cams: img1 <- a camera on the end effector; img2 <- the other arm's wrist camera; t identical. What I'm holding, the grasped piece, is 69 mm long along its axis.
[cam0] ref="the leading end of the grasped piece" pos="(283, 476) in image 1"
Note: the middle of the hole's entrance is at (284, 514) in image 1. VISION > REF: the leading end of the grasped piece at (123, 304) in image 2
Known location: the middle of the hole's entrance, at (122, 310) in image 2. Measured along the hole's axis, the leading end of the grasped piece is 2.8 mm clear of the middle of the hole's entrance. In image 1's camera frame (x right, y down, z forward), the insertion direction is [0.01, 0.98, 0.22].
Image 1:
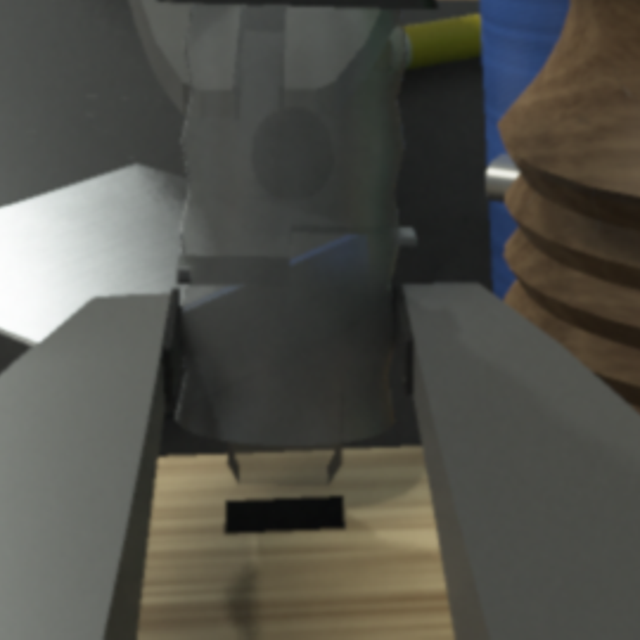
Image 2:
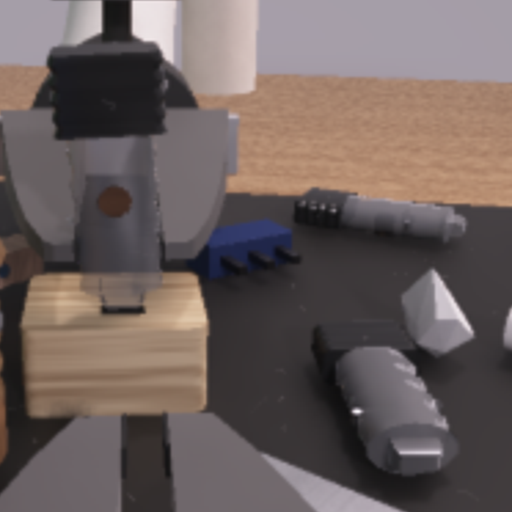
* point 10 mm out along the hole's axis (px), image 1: (282, 423)
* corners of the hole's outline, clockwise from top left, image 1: (225, 500), (343, 495), (346, 529), (223, 534)
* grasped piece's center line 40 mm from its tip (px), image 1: (294, 89)
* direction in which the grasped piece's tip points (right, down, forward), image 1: [-0.03, 0.99, 0.11]
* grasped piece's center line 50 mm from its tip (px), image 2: (110, 125)
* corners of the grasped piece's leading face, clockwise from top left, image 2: (106, 301), (139, 299), (140, 307), (106, 309)
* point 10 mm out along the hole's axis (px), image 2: (122, 275)
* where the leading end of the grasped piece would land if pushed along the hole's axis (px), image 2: (123, 313)
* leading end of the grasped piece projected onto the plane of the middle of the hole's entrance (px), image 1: (284, 500)
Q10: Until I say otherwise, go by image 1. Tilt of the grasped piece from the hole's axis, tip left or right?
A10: left
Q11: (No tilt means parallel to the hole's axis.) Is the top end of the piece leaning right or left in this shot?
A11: Right.
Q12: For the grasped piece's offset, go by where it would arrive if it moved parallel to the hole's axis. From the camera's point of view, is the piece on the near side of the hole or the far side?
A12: The far side.
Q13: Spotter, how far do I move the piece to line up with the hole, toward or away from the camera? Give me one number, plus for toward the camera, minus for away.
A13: +2.7 mm
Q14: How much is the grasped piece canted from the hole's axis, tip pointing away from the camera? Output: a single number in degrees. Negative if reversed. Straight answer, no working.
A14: -6.0
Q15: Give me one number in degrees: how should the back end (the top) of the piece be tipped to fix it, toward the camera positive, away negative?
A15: +6.0°
